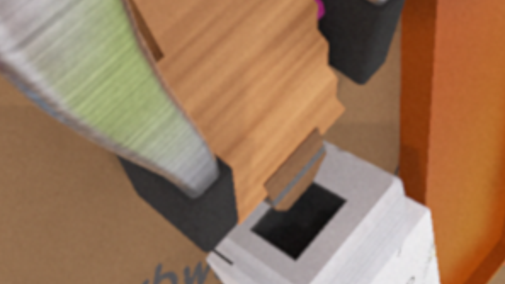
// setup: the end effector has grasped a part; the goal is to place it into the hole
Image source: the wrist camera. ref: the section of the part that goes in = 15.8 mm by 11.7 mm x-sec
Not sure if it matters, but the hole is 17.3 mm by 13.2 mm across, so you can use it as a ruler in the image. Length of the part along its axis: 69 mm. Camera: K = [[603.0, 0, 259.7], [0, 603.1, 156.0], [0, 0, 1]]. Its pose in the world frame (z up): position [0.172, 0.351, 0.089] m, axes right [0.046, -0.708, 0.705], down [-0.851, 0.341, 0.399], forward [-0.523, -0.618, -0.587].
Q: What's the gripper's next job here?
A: Shift the part 0.6 mm left. Then slide it straight in.
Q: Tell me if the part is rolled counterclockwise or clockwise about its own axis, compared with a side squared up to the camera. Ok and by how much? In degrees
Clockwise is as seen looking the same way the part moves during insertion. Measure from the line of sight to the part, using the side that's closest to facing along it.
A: Counterclockwise, 30.0 degrees
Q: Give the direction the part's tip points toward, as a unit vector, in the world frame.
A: [-0.89, -0.45, 0.00]
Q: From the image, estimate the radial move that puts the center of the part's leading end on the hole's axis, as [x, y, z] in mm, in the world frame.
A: [-0.2, 0.3, -0.5]
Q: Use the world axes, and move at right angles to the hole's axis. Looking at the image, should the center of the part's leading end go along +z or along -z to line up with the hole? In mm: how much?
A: -z, 0.5 mm
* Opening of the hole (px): [298, 215]
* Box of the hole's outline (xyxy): [252, 176, 344, 258]
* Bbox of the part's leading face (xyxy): [264, 167, 313, 210]
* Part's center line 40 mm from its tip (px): [228, 49]
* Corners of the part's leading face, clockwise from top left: [290, 167], [313, 180], [287, 210], [264, 196]
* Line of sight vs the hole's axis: 35.1 degrees
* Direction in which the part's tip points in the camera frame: [0.28, 0.60, 0.75]
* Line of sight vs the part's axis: 37.8 degrees
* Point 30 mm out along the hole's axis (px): [261, 131]
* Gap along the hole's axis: 10.9 mm
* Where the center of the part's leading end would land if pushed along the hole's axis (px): [300, 215]
